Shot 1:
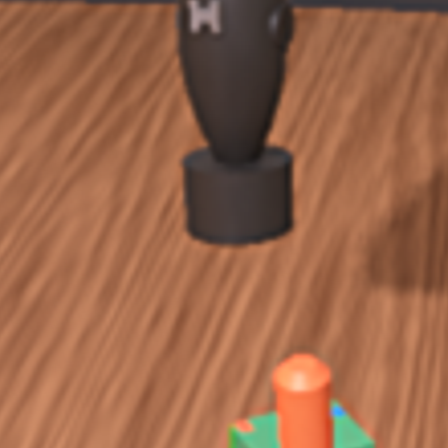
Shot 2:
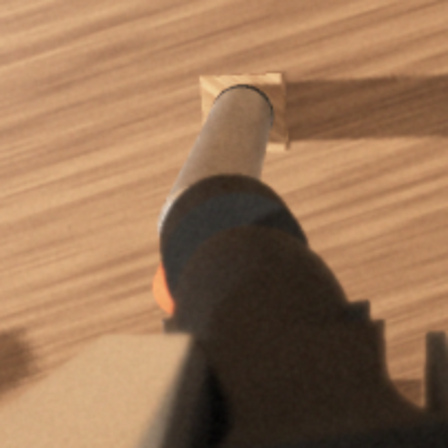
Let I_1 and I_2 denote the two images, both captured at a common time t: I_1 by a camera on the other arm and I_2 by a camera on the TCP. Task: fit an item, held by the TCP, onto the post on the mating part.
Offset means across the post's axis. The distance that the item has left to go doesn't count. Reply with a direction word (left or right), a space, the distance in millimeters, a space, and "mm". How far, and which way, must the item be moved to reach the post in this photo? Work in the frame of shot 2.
left 3.4 mm
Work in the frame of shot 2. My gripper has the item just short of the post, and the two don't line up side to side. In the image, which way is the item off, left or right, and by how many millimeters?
Right, 3.4 mm
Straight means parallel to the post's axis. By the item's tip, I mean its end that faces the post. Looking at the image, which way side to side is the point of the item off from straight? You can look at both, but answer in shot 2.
Left
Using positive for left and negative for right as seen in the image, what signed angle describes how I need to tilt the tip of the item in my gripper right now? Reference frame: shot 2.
-9°
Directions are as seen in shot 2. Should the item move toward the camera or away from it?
away
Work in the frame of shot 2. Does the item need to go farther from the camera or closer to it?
Farther from the camera, by 13.8 mm.
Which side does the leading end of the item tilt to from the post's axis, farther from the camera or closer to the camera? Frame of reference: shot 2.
farther
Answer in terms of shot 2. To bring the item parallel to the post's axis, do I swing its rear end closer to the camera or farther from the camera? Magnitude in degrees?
7 degrees farther
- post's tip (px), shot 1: (301, 364)
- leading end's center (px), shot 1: (240, 228)
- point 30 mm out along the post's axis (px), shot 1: (289, 171)
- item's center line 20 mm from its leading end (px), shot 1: (234, 88)
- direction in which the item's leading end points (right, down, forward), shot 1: [-0.01, 0.88, 0.47]
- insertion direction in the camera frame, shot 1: [0.00, 0.77, 0.63]
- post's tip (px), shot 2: (181, 293)
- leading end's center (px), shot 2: (227, 239)
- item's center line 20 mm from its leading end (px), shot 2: (249, 294)
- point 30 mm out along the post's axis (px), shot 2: (142, 404)
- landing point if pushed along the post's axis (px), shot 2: (237, 201)
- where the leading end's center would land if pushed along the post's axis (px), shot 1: (247, 319)
